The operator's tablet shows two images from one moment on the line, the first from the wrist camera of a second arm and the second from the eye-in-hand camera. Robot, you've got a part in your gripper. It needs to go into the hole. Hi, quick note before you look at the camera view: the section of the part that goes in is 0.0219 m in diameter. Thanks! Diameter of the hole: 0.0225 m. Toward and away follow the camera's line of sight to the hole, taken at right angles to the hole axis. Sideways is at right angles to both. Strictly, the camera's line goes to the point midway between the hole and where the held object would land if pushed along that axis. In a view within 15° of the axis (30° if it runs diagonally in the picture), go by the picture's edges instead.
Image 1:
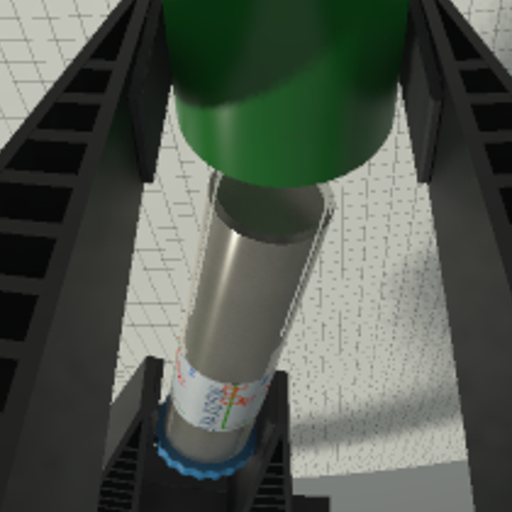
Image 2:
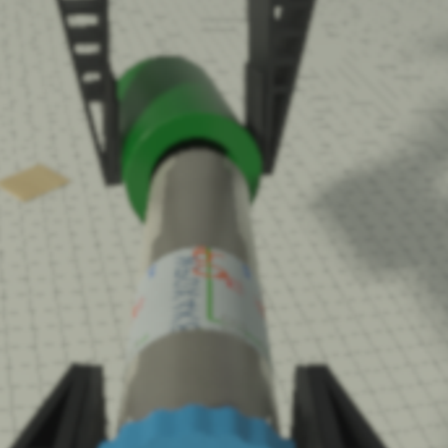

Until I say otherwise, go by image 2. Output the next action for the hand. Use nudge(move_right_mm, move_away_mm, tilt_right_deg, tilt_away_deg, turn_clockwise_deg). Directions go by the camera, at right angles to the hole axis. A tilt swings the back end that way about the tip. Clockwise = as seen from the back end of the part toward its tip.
nudge(0.6, 4.3, 8, 8, 0)
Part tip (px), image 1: (273, 191)
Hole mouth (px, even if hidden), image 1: (285, 104)
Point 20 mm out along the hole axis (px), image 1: (285, 182)
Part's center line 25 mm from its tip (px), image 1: (250, 273)
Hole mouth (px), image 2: (194, 179)
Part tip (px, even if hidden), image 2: (199, 195)
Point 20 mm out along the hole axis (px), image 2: (210, 214)
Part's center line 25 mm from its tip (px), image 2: (199, 241)
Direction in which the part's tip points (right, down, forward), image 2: [0.02, -0.40, 0.91]
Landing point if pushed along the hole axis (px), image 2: (186, 165)
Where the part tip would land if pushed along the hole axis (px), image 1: (271, 121)
